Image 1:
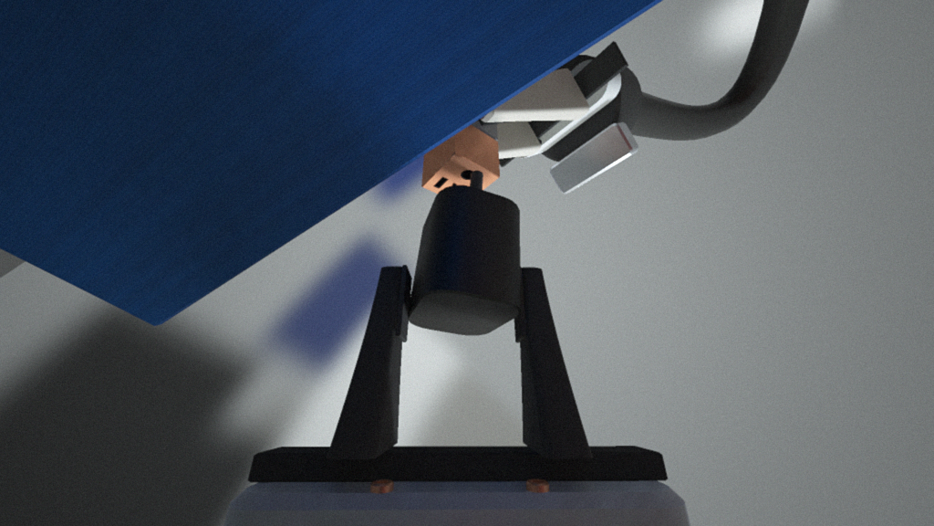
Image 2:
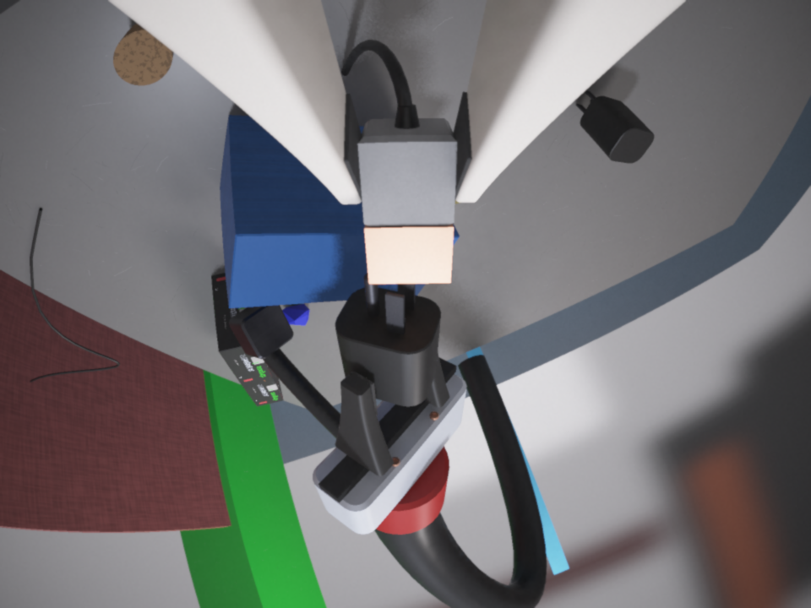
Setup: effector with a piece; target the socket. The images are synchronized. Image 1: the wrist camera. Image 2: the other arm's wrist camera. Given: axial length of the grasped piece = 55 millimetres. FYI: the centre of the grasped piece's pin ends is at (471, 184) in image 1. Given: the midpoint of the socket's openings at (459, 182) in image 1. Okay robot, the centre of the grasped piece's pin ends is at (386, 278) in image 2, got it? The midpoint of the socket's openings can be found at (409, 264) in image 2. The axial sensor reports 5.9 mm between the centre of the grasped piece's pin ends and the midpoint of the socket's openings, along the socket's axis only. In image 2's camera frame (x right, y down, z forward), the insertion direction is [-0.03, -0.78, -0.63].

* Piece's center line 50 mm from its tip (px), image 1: (461, 301)
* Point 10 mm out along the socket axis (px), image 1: (459, 201)
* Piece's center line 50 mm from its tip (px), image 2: (390, 366)
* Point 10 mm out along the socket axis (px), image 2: (409, 288)
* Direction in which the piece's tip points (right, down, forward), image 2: [-0.01, -0.71, -0.71]
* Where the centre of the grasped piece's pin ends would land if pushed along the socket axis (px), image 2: (385, 264)
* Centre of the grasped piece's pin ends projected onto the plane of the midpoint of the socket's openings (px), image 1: (471, 172)
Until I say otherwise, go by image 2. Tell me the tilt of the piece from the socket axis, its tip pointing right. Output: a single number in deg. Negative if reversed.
+1
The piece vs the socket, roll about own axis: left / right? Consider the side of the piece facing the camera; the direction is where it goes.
Left
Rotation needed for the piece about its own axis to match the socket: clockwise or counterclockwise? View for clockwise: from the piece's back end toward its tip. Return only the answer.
Clockwise
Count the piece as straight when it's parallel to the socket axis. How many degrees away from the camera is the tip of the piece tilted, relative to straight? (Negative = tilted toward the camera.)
-6°
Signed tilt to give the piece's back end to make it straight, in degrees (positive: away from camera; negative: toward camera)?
-6°
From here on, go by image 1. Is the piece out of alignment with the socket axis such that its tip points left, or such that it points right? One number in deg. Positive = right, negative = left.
+4
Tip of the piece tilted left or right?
Right
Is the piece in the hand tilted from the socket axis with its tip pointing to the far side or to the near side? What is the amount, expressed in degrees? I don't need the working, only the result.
Far side, 4 degrees
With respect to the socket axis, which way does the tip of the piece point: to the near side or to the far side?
Far side
